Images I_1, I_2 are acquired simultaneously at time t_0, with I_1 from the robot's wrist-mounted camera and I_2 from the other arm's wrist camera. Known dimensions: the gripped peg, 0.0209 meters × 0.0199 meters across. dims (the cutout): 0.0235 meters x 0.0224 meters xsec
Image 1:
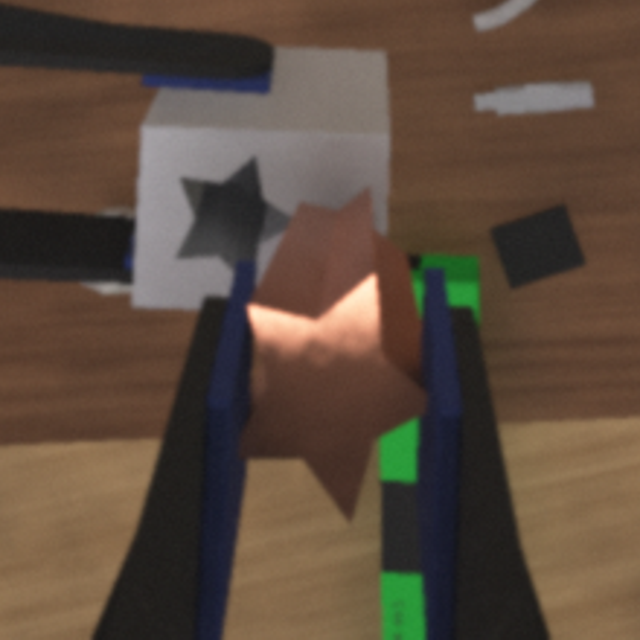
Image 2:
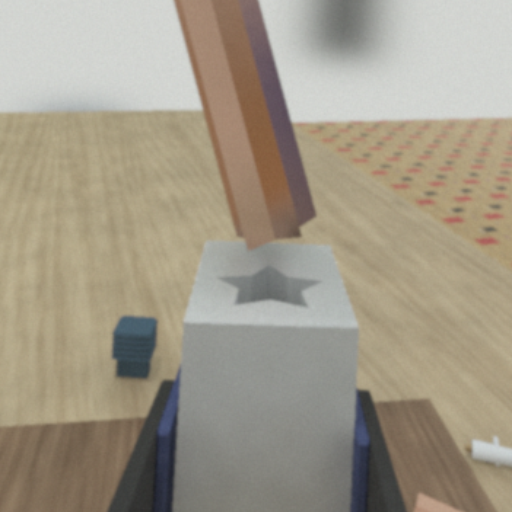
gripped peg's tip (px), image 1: (345, 247)
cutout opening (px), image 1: (231, 220)
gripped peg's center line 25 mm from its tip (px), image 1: (342, 269)
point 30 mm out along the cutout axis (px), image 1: (210, 308)
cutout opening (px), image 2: (270, 286)
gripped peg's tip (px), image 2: (276, 231)
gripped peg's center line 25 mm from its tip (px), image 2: (250, 133)
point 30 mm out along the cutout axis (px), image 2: (277, 143)
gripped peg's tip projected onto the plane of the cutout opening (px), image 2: (275, 252)
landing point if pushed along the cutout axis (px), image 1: (345, 233)
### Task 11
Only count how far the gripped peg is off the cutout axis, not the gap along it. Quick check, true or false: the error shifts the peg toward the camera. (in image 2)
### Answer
False
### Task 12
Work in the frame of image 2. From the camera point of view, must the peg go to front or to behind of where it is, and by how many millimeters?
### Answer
To front, 21 mm
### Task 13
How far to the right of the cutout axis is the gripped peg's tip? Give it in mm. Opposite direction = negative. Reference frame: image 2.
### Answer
1
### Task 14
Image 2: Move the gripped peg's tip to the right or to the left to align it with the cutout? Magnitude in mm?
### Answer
1 mm left
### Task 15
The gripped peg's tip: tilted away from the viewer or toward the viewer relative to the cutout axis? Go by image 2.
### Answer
away
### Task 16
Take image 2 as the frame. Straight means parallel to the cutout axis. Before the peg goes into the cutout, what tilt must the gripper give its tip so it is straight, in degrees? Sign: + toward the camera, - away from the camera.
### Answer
+2°
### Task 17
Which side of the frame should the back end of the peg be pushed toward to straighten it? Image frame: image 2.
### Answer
Right
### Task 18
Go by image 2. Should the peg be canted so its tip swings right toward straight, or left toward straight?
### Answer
Left
